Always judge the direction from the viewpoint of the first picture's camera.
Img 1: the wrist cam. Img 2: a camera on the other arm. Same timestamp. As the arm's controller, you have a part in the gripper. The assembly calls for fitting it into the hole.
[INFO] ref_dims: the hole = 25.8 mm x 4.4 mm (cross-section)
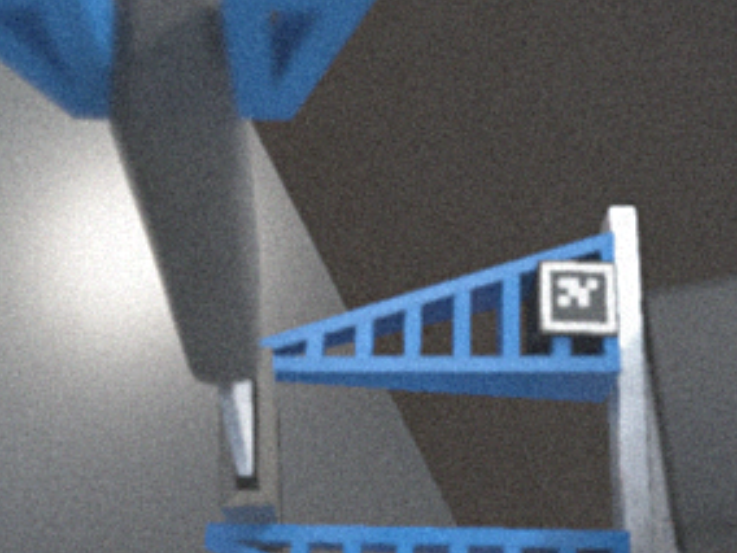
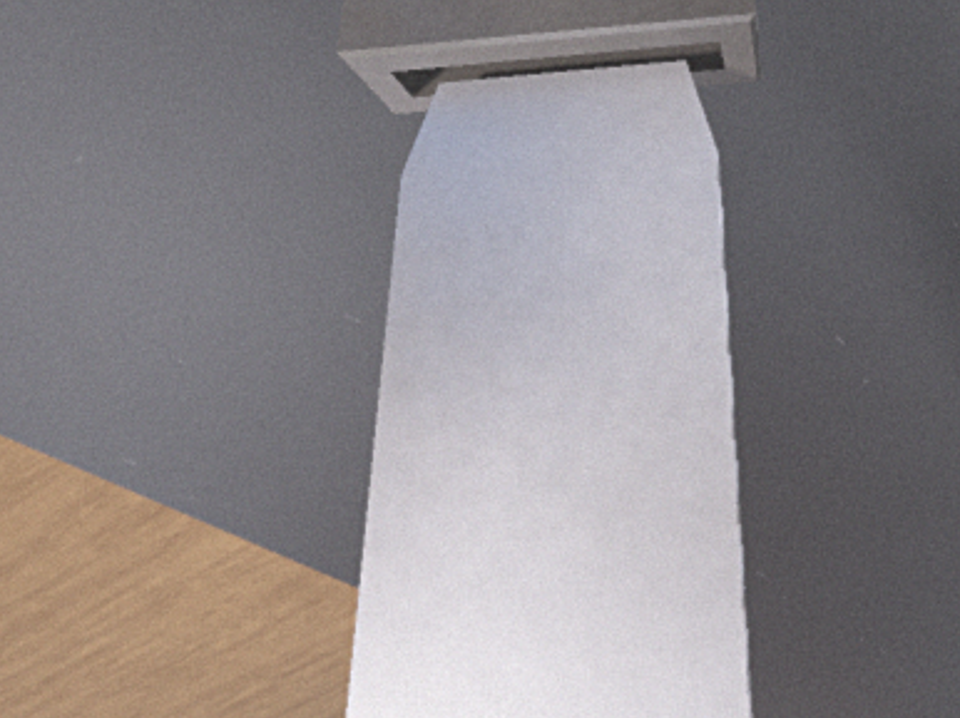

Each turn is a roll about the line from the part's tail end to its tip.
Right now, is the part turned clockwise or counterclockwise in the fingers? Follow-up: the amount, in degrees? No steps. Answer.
0°
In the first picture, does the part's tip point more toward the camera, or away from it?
away
